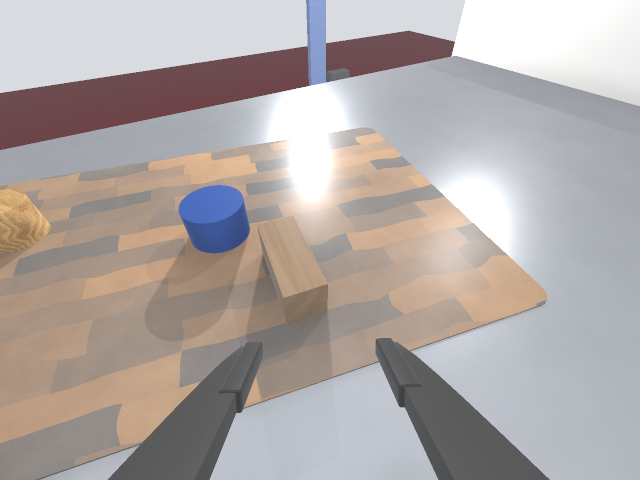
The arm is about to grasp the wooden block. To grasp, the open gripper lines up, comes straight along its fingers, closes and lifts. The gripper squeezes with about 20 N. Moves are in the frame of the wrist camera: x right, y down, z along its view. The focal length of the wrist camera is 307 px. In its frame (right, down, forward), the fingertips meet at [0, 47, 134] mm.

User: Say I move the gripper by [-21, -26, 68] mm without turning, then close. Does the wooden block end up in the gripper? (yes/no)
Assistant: no
